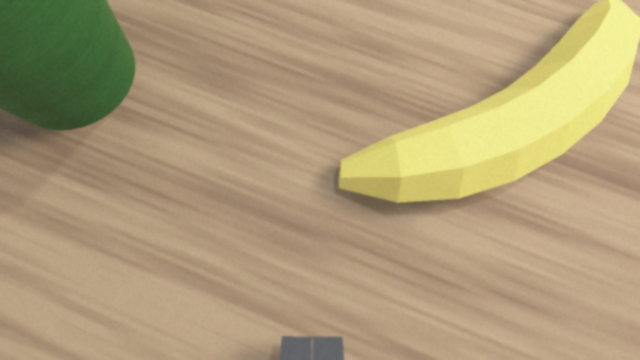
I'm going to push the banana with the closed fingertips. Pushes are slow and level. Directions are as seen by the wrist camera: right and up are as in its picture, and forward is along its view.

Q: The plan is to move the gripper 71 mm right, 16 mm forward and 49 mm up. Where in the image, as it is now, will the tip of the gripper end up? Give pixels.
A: [535, 173]

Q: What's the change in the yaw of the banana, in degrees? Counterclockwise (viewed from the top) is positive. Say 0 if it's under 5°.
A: 0

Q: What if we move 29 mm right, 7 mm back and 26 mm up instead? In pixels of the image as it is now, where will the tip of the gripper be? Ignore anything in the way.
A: [421, 258]
